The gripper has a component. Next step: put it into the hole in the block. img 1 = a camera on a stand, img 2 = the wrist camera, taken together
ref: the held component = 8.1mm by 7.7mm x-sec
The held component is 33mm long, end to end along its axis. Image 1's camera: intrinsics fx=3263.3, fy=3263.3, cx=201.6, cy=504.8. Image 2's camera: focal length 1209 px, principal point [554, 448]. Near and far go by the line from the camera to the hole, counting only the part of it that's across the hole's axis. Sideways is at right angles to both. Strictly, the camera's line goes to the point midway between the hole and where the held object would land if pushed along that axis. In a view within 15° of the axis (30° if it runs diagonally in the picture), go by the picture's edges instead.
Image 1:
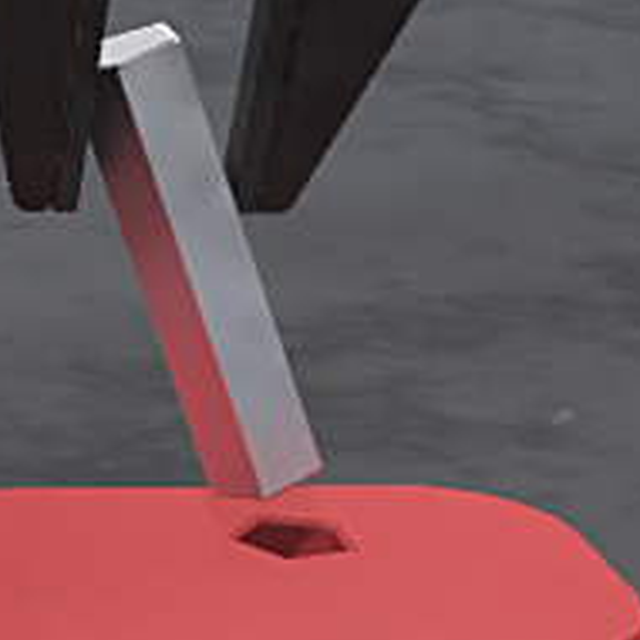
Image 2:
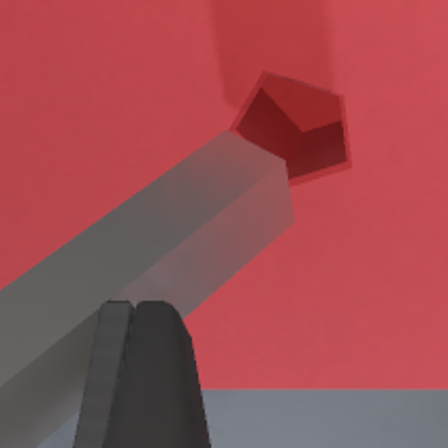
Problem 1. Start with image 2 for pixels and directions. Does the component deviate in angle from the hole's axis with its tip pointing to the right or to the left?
right
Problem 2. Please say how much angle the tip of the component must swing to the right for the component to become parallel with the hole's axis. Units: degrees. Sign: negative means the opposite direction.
-19
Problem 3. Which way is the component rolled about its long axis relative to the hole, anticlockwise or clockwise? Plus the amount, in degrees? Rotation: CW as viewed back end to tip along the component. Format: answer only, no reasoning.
0°
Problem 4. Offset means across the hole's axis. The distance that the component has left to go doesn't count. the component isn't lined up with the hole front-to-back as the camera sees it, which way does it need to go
forward, toward the camera
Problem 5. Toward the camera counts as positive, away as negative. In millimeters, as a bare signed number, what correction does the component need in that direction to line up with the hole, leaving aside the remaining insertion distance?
2.5
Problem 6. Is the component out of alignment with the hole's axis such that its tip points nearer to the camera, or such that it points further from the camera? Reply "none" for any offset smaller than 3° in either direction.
nearer
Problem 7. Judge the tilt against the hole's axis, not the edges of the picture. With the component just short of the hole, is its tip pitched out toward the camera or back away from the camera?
Out toward the camera
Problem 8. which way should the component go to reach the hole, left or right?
right
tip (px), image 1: [270, 477]
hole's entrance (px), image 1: [292, 536]
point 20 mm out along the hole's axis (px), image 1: [314, 268]
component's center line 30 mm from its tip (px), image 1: [138, 90]
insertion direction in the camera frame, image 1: [-0.06, 0.94, 0.32]
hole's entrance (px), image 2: [294, 131]
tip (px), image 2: [252, 181]
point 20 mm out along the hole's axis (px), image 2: [241, 267]
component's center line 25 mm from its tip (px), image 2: [19, 365]
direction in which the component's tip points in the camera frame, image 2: [0.38, -0.59, 0.71]
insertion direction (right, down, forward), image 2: [0.00, -0.63, 0.77]
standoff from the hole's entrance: 5.1 mm
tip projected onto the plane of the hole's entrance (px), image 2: [265, 151]
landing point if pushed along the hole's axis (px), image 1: [265, 544]
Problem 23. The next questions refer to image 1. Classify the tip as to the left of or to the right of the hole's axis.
left
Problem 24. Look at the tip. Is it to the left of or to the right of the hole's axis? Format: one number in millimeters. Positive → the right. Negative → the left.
-2.0
